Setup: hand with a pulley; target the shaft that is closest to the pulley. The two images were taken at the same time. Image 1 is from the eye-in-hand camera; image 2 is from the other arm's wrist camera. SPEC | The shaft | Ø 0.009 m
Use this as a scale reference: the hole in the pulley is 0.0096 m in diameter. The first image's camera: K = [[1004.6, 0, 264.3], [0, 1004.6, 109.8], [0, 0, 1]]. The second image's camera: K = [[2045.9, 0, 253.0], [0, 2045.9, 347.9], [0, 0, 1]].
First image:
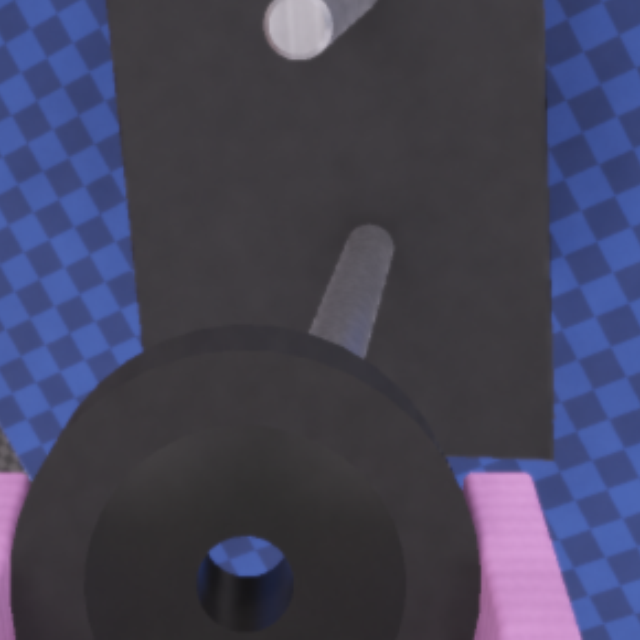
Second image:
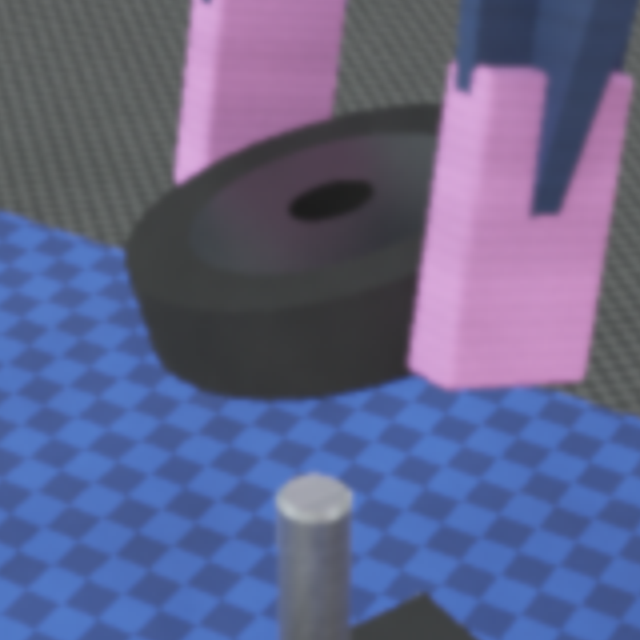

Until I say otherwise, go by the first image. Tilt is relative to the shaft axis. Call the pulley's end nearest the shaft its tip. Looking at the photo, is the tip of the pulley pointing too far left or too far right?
It's pointing too far left.
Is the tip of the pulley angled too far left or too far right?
Too far left
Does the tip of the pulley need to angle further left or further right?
Further right
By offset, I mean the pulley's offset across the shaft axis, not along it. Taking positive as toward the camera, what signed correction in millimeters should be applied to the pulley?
+4.1 mm
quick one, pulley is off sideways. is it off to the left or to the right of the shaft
to the left
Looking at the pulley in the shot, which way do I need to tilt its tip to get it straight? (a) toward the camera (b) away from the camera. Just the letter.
a
